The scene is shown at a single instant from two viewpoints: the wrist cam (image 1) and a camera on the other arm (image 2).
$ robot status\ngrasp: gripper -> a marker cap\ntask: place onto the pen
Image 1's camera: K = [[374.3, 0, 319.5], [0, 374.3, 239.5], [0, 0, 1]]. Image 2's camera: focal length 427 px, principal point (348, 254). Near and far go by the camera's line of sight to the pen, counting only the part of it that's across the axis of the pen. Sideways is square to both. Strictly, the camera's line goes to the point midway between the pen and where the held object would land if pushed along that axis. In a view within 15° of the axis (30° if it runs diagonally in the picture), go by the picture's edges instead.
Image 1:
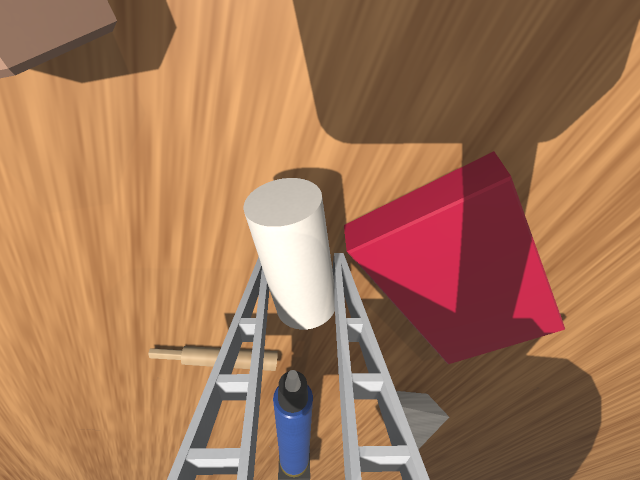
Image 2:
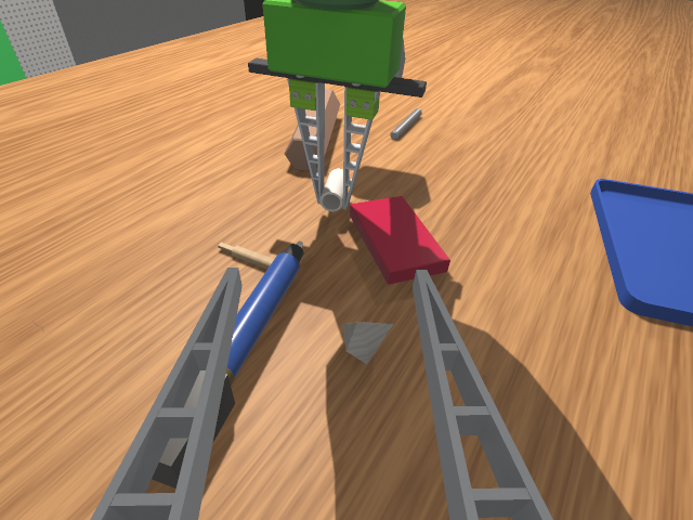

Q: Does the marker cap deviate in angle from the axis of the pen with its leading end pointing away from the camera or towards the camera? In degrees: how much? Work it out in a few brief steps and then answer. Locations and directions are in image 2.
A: Leading end at (331, 202)
30 mm back along its center line: (338, 181)
If it were straight, that would be at (344, 181)
The difference has a component of 3.2 px away from the camera
At about 1.08 px/mm, that's 3.2 / 1.08 = 3.0 mm
Its tail end leans asin(3.0 / 30) = 6° that way, so its leading end points towards the camera
Final answer: towards, 6°
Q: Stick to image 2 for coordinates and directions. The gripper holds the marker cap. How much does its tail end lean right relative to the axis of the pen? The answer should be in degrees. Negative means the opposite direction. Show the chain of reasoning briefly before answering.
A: Leading end at (331, 202)
30 mm back along its center line: (338, 181)
If it were straight, that would be at (344, 181)
The difference has a component of 5.0 px left
At about 1.32 px/mm, that's 5.0 / 1.32 = 3.8 mm
Its tail end leans asin(3.8 / 30) = 7° that way, so its leading end points right
Final answer: -7
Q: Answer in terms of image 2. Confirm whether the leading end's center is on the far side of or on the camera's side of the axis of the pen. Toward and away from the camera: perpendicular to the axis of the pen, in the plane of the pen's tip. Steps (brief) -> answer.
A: Image 2: leading end at (331, 202), pen at (300, 243)
Image 1: leading end at (306, 304), pen at (292, 374)
Let g be the gap along the axis, d the offset away from image 2's camera, and s the offset to the right in image 2
s ≈ 2.7 mm
In image 2 it looks 36.3 mm out along the axis: 0.71 g - 0.7 d = 36.3
In image 1 it looks 17.8 mm out along the axis: 0.43 g + 0.83 d + 0.36 s = 17.8
Solving: g = 47.1 mm, d = -4.1 mm
Final answer: camera's side
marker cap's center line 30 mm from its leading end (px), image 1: (287, 219)
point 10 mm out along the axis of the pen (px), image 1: (292, 361)
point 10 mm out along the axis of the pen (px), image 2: (306, 234)
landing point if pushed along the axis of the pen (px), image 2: (306, 241)
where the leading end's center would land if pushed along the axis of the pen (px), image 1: (304, 381)
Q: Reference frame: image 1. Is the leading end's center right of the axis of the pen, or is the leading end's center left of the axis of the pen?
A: right
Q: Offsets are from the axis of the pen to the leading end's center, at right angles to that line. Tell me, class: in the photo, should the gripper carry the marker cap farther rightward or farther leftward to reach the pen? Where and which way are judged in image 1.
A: It should carry it farther leftward.
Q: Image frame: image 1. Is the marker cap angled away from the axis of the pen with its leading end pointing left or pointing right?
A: right
